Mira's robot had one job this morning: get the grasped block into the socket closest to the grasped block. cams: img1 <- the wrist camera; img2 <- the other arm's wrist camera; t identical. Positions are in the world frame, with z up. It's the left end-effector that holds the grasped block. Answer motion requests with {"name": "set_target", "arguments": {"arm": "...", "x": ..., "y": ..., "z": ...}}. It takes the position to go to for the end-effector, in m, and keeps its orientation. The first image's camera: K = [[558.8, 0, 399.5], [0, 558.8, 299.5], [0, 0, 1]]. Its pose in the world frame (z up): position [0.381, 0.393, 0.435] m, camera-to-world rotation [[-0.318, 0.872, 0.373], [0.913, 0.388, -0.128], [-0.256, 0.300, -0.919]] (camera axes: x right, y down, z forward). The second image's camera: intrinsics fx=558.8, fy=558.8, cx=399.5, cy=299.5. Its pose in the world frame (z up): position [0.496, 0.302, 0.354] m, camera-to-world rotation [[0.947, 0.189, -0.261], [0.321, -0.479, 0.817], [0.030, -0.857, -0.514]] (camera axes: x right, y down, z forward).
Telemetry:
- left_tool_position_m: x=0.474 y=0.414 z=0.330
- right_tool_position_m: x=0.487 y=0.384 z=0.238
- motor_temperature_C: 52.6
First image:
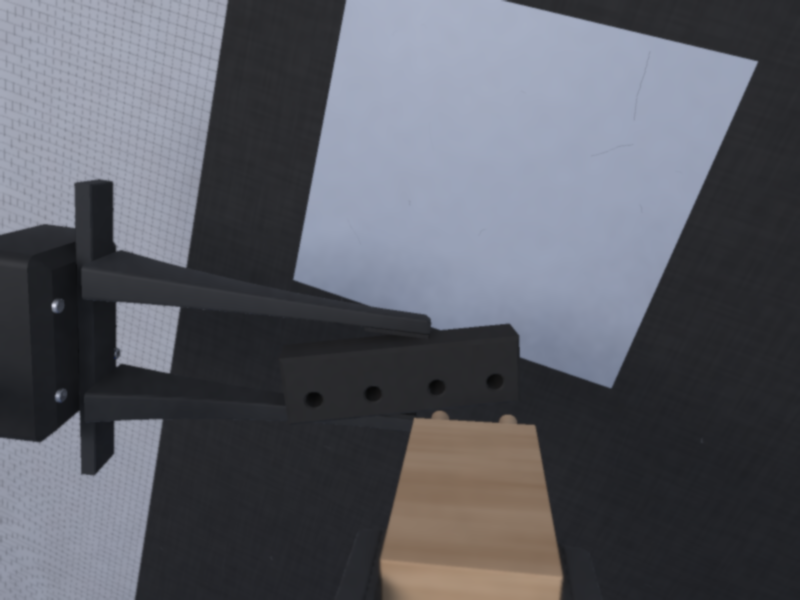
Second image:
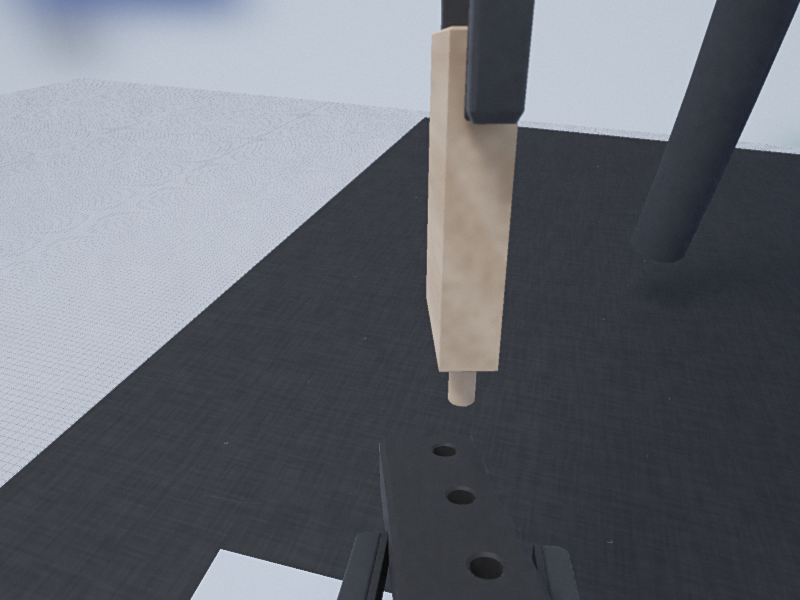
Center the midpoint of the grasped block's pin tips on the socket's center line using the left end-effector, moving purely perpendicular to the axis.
{"name": "set_target", "arguments": {"arm": "left", "x": 0.473, "y": 0.416, "z": 0.329}}
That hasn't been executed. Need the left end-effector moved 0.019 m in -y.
{"name": "set_target", "arguments": {"arm": "left", "x": 0.474, "y": 0.395, "z": 0.330}}
